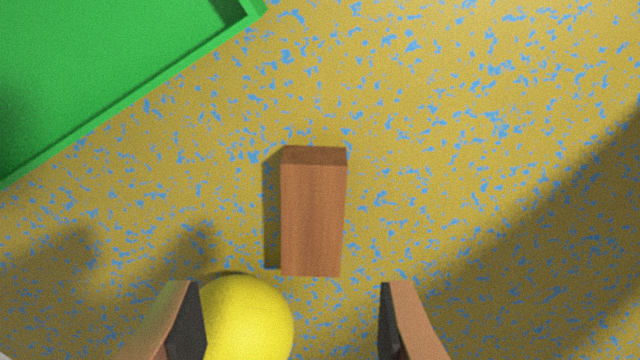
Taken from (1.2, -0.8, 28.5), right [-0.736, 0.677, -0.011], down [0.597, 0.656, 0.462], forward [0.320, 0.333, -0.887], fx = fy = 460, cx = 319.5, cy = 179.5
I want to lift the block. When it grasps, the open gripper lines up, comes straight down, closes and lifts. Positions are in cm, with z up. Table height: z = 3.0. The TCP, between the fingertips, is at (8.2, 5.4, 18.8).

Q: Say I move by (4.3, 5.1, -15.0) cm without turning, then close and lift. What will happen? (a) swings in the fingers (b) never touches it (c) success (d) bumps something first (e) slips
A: c

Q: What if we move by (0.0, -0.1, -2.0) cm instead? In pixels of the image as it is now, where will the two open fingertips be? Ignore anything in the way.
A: (215, 266) and (369, 266)

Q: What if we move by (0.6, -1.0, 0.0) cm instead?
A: (160, 302) and (337, 303)

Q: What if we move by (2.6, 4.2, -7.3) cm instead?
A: (272, 279) and (376, 279)

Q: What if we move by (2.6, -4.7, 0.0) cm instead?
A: (4, 264) and (189, 264)

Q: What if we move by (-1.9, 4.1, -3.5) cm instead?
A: (345, 280) and (481, 280)

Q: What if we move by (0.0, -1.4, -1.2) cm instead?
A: (177, 257) and (344, 257)

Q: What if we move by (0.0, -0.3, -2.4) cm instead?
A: (212, 254) and (364, 254)
